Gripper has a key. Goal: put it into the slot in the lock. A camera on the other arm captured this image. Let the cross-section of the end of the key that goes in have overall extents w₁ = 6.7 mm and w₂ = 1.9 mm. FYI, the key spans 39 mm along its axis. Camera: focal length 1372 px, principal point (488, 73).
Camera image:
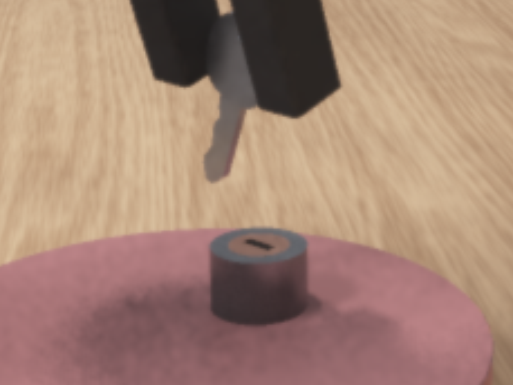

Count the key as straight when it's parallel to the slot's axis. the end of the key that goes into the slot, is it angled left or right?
left

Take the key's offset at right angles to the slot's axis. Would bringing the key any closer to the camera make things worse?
No

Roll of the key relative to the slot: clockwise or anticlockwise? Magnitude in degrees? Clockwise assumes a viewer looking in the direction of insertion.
Can't tell exactly from this view: somewhere between 28 deg clockwise and 5 deg anticlockwise. I'd look again from closer, or from another side.

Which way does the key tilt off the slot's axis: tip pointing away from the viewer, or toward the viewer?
away

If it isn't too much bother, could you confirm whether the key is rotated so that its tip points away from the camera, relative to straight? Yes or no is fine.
Yes

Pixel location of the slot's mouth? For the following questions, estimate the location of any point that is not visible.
(259, 244)

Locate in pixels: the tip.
(212, 180)

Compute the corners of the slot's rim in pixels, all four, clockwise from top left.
(242, 242), (250, 238), (276, 247), (267, 250)

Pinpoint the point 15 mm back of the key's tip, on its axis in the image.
(228, 120)

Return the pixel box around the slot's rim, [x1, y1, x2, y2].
[242, 238, 276, 250]

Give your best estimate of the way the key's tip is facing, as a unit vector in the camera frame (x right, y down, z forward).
[-0.30, 0.87, 0.39]

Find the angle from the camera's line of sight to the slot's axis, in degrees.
68

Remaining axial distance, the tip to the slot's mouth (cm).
1.09 cm

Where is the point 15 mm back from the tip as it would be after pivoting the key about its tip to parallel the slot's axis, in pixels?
(211, 113)

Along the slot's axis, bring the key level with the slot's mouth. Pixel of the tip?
(212, 228)
